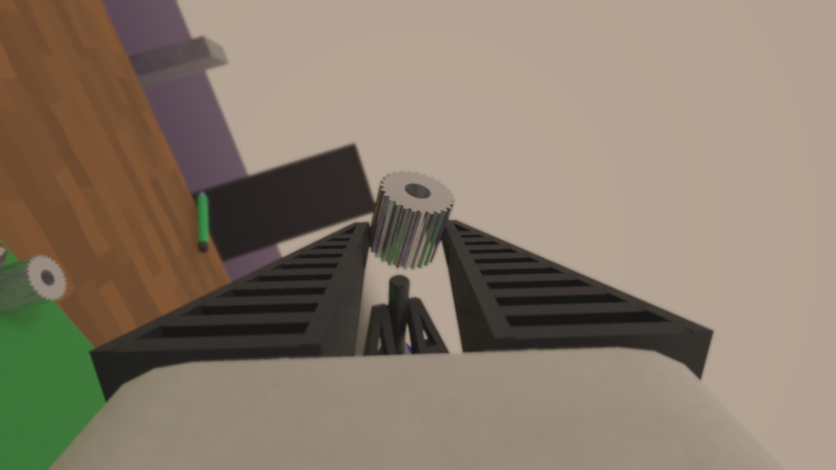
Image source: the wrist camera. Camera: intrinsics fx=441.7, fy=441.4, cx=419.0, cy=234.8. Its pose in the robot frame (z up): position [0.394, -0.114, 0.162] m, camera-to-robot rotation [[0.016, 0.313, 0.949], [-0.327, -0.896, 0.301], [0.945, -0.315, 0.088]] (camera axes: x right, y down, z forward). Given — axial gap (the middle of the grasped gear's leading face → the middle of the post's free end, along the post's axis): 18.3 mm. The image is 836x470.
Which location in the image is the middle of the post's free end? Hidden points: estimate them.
(399, 280)

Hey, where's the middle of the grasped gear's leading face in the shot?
(401, 245)

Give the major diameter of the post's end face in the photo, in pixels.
16

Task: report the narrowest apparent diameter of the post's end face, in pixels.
11

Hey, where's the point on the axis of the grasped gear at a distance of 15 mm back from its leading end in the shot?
(412, 210)

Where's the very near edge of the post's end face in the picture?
(399, 286)

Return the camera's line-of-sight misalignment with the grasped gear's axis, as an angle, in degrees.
52

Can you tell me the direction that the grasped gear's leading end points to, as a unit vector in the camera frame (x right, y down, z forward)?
[-0.24, 0.77, 0.58]

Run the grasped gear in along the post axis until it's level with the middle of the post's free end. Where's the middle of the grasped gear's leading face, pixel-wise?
(399, 283)

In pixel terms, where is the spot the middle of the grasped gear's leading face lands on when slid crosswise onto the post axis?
(401, 242)

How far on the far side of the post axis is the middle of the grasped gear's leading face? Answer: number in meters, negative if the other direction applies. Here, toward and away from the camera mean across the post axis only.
-0.002

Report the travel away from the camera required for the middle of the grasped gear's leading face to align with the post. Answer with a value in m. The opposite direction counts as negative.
0.002

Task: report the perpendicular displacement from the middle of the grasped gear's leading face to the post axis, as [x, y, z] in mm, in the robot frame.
[1.0, 1.4, 0.4]

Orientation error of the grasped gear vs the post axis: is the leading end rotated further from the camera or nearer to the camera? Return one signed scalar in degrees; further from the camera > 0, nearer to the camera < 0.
-2

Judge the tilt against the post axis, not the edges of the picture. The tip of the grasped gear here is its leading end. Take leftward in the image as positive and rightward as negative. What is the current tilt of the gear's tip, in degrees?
10°

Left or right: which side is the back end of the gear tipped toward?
Right

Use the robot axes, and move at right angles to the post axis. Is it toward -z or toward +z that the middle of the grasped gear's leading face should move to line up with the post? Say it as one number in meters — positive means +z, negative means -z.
0.000
